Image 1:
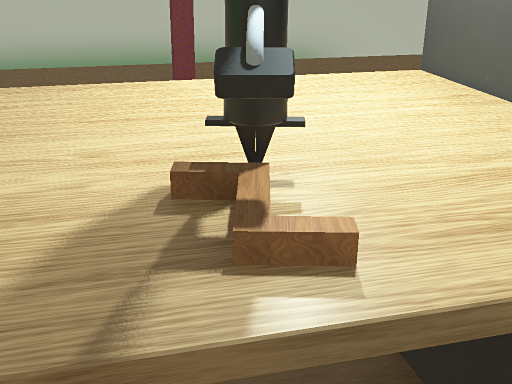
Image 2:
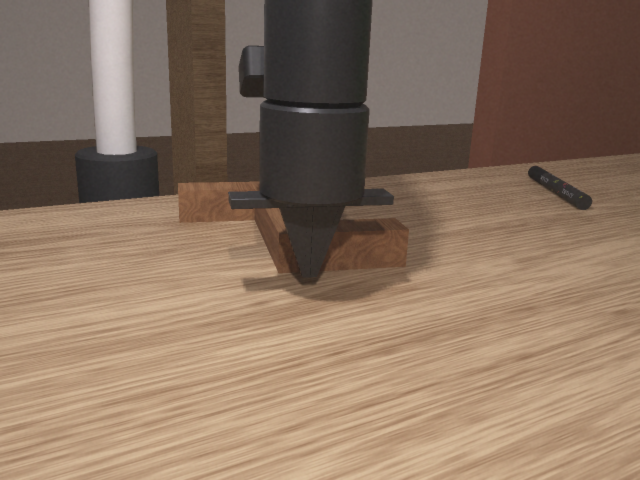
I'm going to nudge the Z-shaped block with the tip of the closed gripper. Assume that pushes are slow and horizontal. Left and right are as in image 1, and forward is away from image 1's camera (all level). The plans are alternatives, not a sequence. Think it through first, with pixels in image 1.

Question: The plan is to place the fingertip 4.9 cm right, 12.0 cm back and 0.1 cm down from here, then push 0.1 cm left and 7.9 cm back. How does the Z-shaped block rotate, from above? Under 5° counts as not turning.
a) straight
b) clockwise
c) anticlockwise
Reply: Center of mass: [253, 207]
Path: [314, 219] to [322, 266]
Looking along the push, its line passes 5.0 cm left of the center of mass.
Pushing on the left turns it clockwise.
Answer: b

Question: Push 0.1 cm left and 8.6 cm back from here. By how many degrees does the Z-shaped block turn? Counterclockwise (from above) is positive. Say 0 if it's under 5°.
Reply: Center of mass: [253, 207]
Path: [255, 169] to [253, 202]
The line of the push goes through the center of mass.
That leaves almost no lever to turn it.
Answer: 0

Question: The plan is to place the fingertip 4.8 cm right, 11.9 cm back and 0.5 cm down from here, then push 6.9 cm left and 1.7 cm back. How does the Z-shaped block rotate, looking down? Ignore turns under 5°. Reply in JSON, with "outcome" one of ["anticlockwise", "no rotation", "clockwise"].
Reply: Center of mass: [253, 207]
Path: [312, 223] to [228, 231]
Looking along the push, its line passes 2.5 cm left of the center of mass.
Pushing on the left turns it clockwise.
Answer: {"outcome": "clockwise"}
